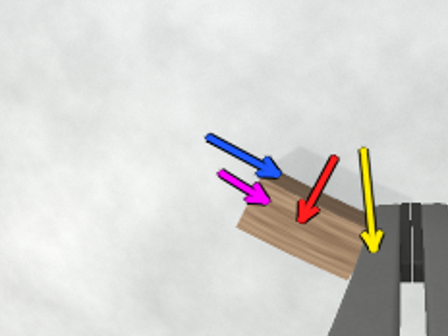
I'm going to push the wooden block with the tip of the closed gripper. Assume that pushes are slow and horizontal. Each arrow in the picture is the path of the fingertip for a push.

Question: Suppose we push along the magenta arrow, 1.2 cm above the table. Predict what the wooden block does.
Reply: It slides along with almost no turn.
